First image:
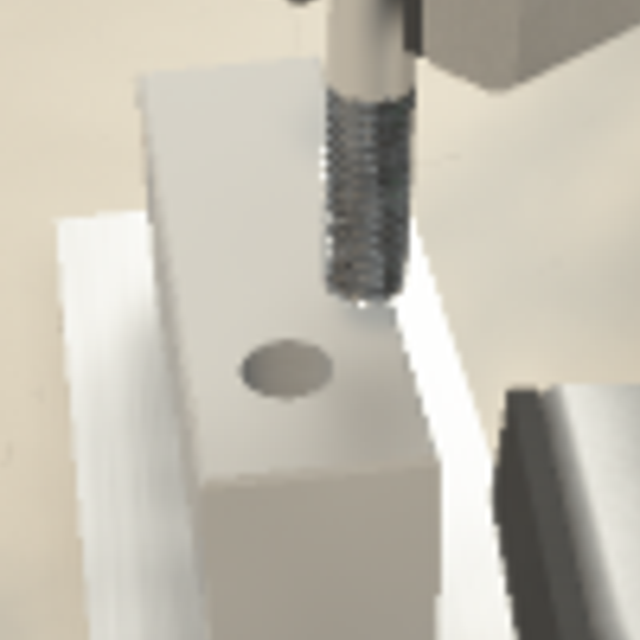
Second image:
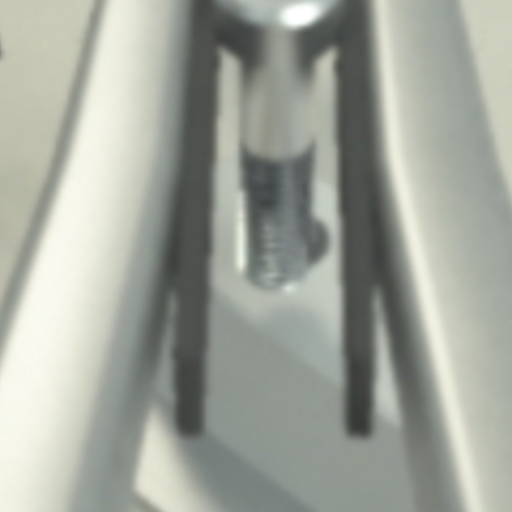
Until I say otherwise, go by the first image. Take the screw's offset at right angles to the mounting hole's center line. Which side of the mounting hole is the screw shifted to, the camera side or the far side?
The far side, 5 mm.

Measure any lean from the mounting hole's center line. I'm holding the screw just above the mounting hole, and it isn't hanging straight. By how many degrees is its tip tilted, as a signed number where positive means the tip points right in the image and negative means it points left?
-2°

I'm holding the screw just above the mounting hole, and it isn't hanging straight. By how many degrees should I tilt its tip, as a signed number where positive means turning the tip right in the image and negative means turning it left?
2°

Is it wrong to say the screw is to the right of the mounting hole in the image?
No

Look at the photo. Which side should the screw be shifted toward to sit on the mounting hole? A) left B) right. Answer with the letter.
A
